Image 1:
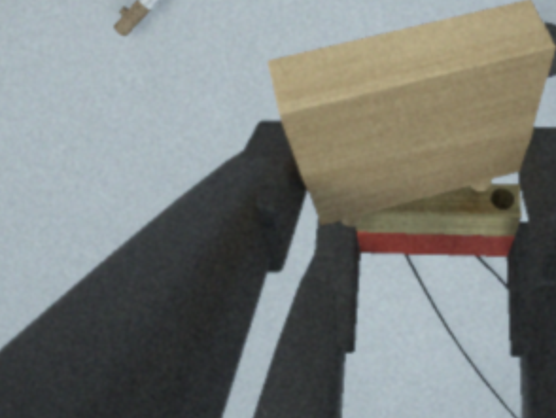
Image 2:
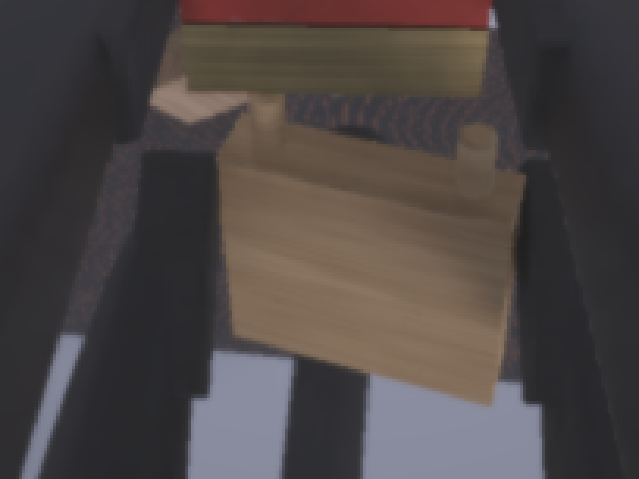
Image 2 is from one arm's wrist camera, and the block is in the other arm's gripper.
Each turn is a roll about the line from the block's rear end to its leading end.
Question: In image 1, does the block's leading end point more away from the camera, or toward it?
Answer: away
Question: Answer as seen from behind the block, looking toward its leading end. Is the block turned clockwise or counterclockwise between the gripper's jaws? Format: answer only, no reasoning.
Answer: counterclockwise
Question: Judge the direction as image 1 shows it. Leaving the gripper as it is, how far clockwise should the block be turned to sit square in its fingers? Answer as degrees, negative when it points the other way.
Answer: 17
